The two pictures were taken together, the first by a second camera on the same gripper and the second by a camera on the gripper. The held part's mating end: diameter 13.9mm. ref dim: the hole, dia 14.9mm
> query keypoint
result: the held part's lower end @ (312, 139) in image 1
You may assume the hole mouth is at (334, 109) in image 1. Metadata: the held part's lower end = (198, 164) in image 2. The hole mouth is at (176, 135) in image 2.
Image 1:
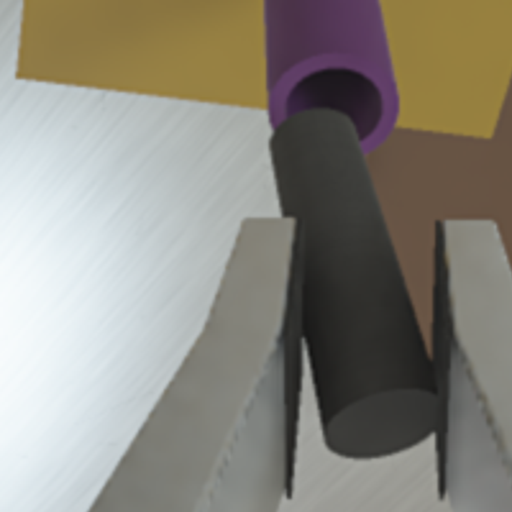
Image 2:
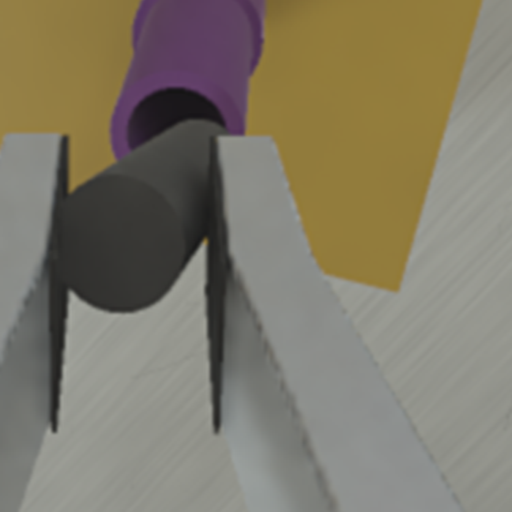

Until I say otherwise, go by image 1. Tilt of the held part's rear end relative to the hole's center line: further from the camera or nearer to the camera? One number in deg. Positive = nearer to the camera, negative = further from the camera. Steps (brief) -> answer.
If it were straight, the held part would be seen about 36° from end-on
It's seen about 49° from end-on
Its rear end leans 49 - 36 = 13° further from the camera, so its tip points nearer to the camera
Final answer: -13

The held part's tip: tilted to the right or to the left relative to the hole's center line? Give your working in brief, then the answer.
Tip at (312, 139)
30 mm back along its center line: (356, 313)
If it were straight, that would be at (325, 283)
The difference has a component of 28.3 px to the right
At about 8.05 px/mm, that's 28.3 / 8.05 = 3.5 mm
Its rear end leans asin(3.5 / 30) = 7° that way, so its tip points to the left
Final answer: left
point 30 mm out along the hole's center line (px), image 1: (349, 241)
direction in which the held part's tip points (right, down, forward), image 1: [-0.23, -0.64, 0.73]
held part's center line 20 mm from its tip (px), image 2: (168, 194)
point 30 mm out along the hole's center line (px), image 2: (157, 225)
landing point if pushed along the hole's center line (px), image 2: (202, 141)
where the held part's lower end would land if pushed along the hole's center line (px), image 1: (309, 105)
